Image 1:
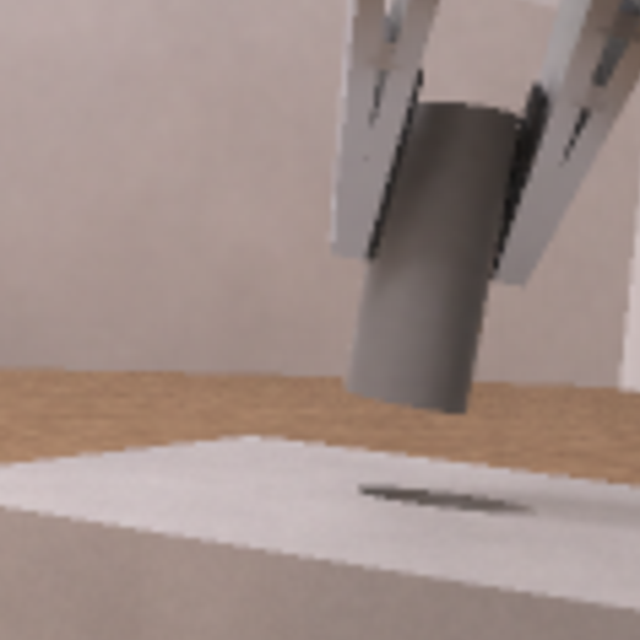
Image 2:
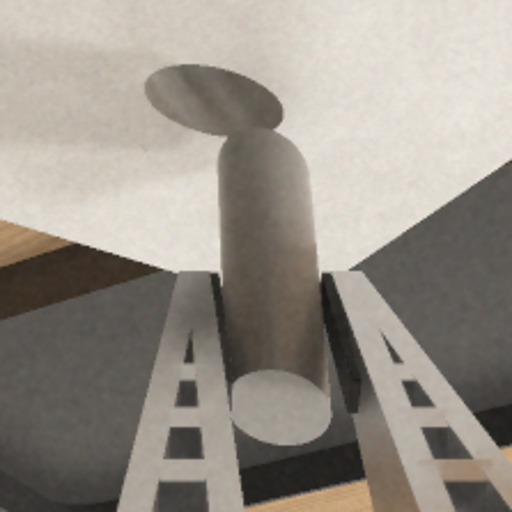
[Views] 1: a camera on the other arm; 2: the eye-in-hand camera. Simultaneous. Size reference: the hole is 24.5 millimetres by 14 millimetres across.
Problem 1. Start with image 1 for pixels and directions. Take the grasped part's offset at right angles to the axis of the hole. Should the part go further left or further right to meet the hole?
right
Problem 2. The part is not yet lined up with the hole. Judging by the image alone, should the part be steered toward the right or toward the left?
Toward the right
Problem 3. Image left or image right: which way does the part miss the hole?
Image left
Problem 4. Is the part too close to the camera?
No.
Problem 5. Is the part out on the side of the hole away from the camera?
Yes
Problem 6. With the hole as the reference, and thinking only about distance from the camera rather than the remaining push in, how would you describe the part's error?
Further from the camera than the target
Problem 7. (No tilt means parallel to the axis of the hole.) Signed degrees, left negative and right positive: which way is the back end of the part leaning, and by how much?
+4°
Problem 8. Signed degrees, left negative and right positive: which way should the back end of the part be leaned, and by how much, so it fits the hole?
-4°
